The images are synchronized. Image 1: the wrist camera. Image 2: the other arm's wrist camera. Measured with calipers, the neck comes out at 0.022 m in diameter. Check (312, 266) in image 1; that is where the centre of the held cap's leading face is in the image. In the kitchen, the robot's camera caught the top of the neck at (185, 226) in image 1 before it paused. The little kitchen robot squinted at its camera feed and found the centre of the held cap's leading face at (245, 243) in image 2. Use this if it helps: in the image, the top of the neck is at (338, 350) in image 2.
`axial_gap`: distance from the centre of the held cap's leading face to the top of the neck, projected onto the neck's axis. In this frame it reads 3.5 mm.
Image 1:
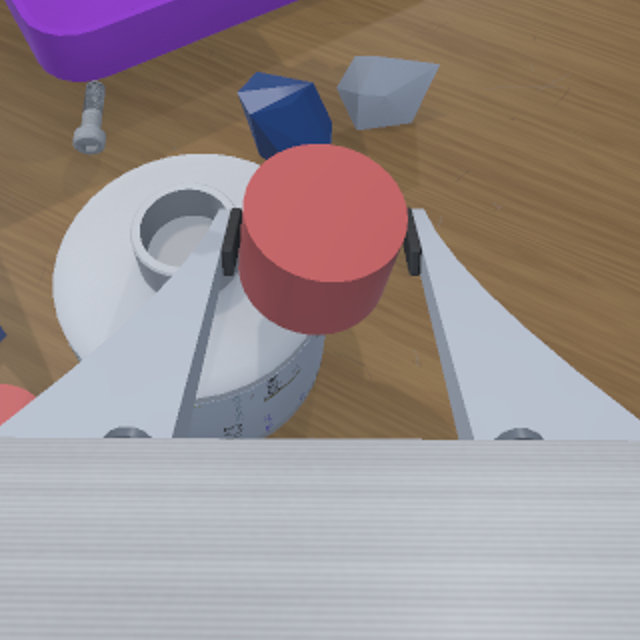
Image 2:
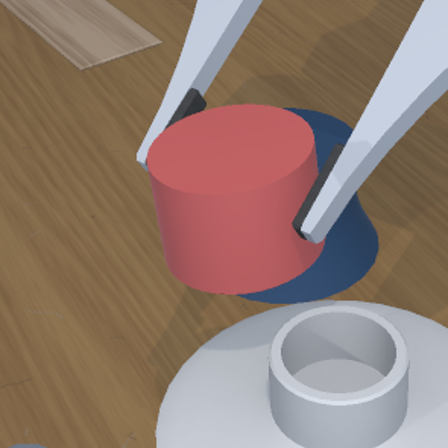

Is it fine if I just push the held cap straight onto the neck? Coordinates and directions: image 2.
Not yet. Swing the held cap's rear end 5° right, pivoting on its lower end. Shift the held cap 1.48 cm right and 2.29 cm towards the camera. Then guide it straight on.
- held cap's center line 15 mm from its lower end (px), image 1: (322, 223)
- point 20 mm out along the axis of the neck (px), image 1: (173, 168)
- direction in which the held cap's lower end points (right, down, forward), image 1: [-0.10, 0.61, 0.79]
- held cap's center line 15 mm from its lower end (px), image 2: (234, 170)
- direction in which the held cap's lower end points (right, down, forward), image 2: [0.11, 0.89, 0.43]
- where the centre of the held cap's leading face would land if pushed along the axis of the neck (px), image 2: (246, 260)
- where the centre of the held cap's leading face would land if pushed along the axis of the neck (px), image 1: (311, 275)
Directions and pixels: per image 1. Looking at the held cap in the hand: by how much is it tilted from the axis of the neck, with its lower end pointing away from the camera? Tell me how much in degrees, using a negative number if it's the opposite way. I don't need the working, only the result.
-1
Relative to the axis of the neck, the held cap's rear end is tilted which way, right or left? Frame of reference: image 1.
right
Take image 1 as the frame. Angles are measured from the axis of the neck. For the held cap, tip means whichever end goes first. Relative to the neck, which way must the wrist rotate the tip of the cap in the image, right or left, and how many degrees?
Right, 5 degrees
